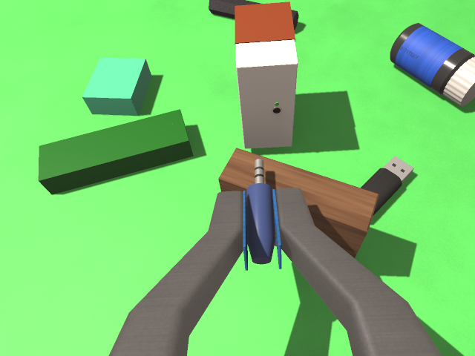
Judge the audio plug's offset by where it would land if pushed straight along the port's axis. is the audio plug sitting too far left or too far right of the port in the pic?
too far left
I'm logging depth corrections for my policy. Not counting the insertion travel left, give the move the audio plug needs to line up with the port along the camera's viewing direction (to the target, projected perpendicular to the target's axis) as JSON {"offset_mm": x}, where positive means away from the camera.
{"offset_mm": 19.0}
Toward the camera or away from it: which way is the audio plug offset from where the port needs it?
Toward
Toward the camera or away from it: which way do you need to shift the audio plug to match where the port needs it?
Away
